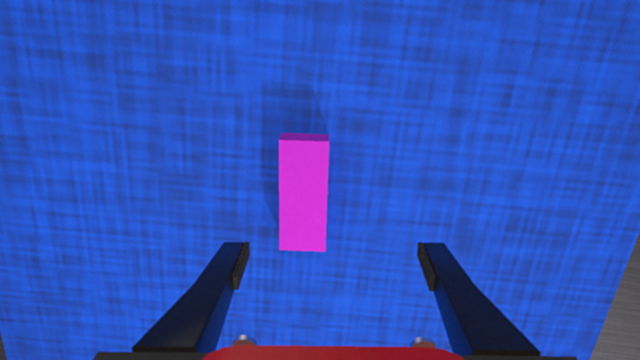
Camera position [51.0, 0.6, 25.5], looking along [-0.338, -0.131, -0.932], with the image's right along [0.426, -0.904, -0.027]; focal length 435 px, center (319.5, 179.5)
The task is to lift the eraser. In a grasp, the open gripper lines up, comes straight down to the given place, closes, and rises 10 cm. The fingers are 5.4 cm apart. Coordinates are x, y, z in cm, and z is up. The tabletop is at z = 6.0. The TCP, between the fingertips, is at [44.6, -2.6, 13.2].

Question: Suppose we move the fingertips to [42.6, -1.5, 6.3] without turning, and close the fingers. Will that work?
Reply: Yes.

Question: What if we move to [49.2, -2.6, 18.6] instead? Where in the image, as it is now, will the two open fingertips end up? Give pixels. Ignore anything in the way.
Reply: [293, 197] and [611, 196]

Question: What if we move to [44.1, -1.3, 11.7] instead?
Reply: [218, 223] and [370, 224]

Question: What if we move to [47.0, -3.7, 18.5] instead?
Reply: [303, 312] and [583, 314]

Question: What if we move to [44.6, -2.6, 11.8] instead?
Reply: [256, 228] and [410, 228]

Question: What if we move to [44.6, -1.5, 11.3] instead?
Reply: [231, 209] and [380, 209]

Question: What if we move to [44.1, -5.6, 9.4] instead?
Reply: [327, 240] and [457, 240]

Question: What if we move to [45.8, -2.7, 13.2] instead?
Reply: [267, 220] and [439, 220]
